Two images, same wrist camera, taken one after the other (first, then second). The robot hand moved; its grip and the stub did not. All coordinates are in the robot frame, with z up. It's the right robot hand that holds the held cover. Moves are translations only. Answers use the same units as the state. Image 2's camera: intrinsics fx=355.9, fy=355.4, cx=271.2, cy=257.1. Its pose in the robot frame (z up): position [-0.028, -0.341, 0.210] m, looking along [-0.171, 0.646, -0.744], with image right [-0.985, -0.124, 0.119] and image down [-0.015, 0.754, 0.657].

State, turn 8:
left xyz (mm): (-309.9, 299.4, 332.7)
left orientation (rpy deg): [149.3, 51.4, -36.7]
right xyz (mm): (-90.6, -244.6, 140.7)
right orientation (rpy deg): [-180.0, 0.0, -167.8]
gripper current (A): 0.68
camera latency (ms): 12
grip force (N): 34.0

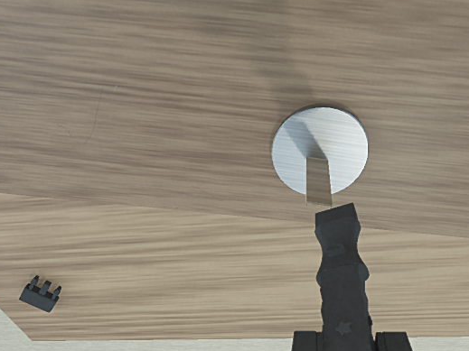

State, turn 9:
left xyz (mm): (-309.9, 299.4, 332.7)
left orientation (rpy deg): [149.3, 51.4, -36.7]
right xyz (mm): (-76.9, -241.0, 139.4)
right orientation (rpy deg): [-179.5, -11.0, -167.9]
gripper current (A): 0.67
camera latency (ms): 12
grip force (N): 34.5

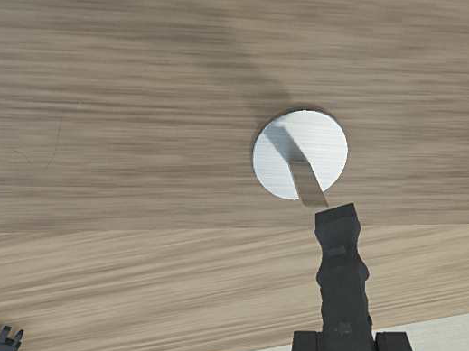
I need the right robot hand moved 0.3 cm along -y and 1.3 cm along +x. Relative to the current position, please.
(13.0, -3.0, 0.0)
